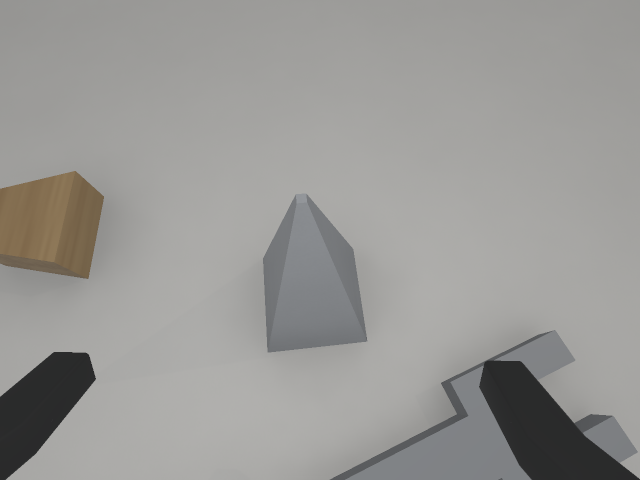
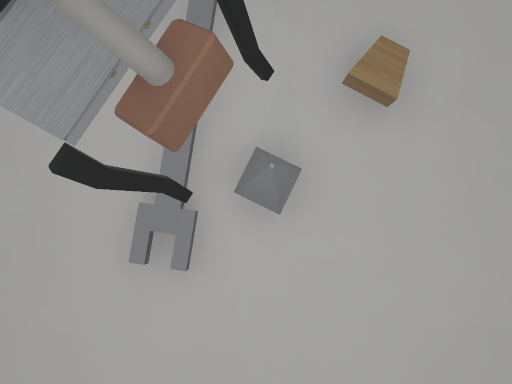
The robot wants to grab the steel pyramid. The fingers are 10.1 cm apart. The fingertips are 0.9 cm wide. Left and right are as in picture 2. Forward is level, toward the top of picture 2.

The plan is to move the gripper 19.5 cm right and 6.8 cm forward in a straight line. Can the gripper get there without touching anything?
No
